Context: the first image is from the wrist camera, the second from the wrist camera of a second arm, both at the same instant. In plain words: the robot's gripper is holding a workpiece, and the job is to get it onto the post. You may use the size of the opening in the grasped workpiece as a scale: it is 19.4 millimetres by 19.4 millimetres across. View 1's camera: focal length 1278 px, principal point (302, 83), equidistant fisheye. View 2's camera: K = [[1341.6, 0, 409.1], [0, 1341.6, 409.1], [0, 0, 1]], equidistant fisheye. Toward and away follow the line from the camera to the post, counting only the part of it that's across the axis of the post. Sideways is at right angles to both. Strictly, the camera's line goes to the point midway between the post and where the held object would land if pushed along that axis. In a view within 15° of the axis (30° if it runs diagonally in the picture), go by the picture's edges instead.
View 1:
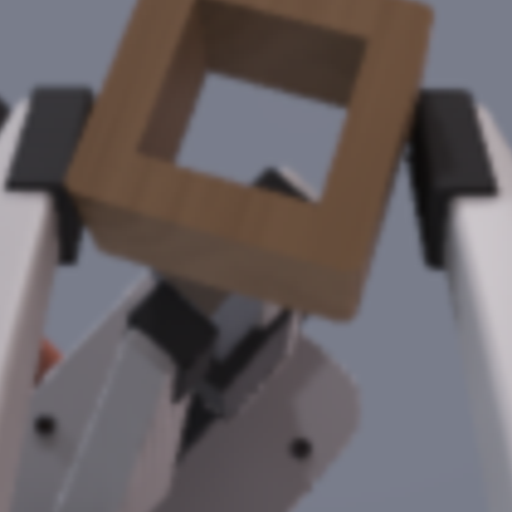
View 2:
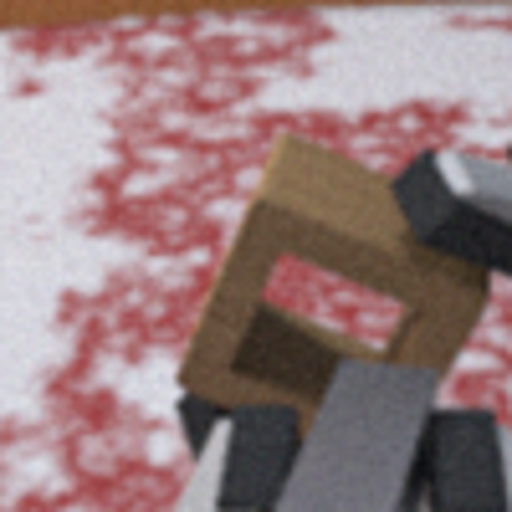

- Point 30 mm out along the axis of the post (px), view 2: (427, 299)
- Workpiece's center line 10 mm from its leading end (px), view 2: (336, 301)
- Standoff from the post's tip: 14 mm
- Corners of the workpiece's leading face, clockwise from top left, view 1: (178, 18), (423, 83), (353, 327), (90, 250)
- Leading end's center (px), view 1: (260, 165)
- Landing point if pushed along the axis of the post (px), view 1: (259, 194)
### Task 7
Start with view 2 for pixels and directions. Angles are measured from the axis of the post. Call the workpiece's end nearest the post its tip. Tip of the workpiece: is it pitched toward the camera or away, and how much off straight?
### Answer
Away, 5°
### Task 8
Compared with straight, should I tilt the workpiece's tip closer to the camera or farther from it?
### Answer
Closer to the camera.
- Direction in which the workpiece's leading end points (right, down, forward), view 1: [0.01, 0.45, 0.89]
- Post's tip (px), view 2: (389, 407)
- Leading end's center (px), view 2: (325, 343)
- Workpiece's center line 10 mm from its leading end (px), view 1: (257, 129)
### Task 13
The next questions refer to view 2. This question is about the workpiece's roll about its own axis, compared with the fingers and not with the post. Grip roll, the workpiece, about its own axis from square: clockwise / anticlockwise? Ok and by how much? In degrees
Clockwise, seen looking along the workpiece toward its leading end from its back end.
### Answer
17 deg clockwise
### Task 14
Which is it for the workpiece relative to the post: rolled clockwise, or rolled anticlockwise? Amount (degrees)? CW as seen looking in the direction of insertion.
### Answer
24 deg anticlockwise
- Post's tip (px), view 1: (206, 256)
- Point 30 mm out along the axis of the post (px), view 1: (196, 199)
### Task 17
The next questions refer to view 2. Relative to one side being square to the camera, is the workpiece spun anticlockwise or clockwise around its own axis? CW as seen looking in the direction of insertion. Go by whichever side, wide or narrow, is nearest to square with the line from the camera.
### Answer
Anticlockwise
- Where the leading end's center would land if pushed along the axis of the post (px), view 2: (299, 396)
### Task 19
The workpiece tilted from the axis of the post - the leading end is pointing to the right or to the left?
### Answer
Right
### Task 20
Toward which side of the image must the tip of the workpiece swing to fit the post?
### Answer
Left
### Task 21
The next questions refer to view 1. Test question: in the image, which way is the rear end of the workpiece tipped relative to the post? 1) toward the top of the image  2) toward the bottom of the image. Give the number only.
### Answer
1
